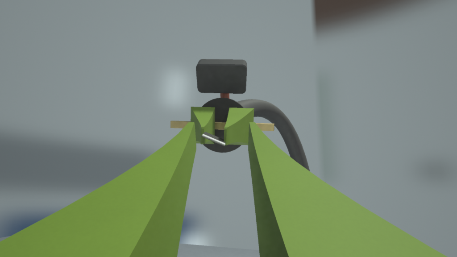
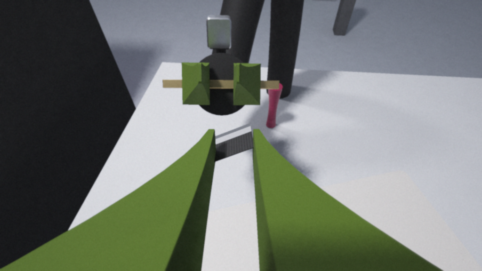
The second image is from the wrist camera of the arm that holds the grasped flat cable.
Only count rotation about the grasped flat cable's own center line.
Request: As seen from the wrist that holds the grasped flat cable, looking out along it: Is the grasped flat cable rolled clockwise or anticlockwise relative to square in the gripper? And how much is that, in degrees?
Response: anticlockwise, 21.8°
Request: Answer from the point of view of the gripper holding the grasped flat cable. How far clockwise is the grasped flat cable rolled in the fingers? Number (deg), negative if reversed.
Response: -21.8
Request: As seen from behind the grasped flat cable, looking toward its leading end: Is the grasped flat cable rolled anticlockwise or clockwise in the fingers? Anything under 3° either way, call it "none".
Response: anticlockwise
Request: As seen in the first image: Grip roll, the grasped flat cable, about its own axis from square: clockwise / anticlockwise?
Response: clockwise
